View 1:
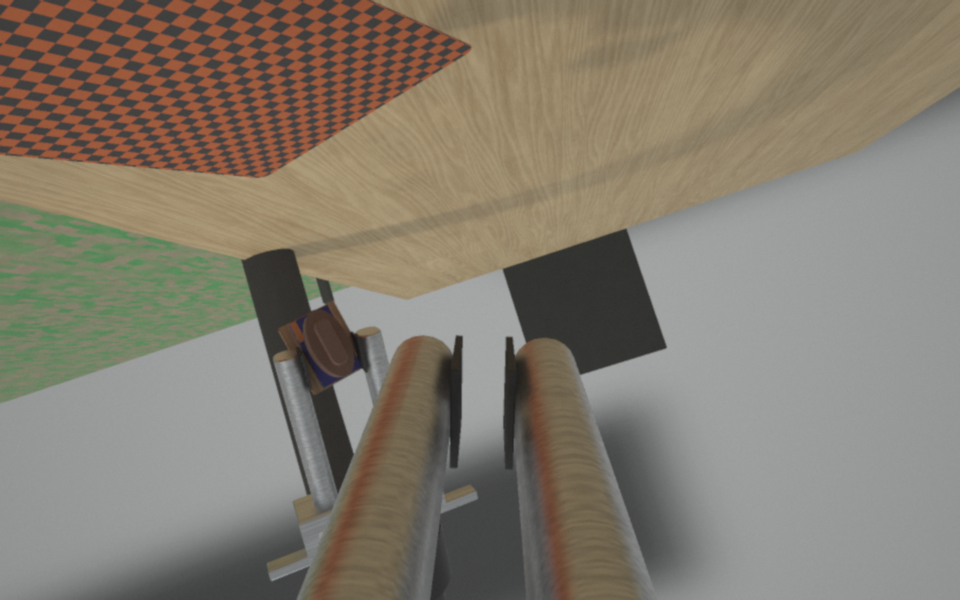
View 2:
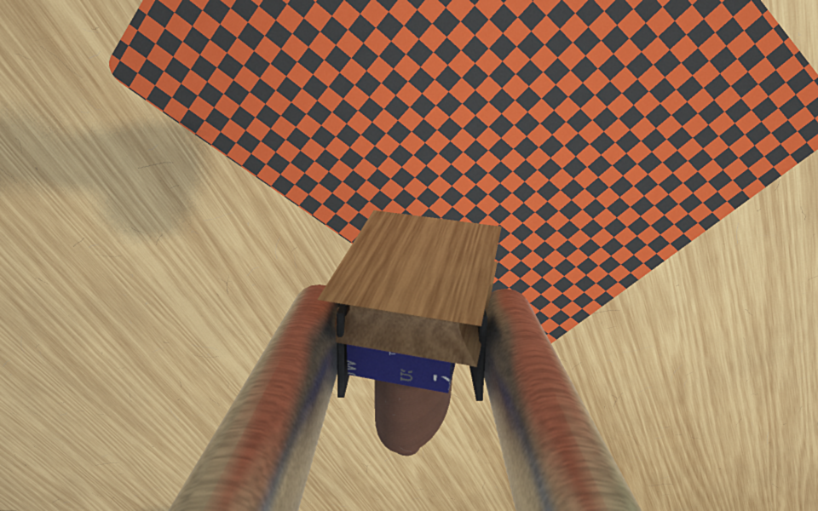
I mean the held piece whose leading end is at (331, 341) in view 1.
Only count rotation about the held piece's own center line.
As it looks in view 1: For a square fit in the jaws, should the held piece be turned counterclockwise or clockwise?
clockwise

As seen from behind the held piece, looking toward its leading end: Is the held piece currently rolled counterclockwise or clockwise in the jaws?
clockwise

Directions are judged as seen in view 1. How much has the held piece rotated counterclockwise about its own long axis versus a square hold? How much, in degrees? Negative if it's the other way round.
12
